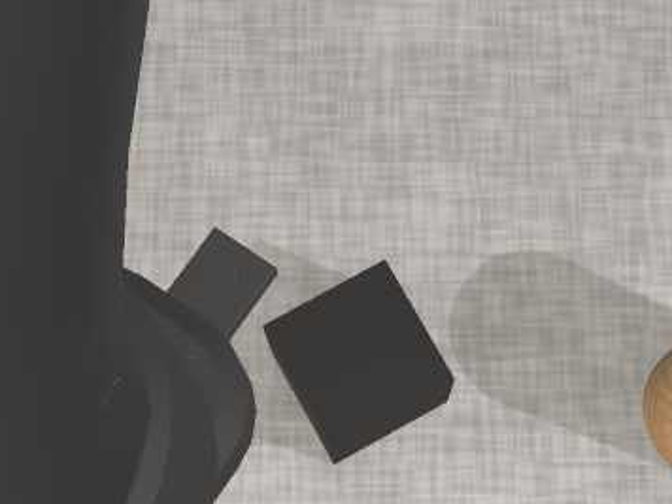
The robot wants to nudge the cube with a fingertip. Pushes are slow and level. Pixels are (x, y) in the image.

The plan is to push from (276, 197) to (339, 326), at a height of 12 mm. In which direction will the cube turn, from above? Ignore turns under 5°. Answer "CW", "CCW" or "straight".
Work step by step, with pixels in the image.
In the image, it goes mostly down.
The center of mass is at (358, 365). Projected to the push's height, it's at (359, 370).
The push's line passes through the center of mass.
Pushing down, through the center of mass, slides it with almost no turn.
Answer: straight
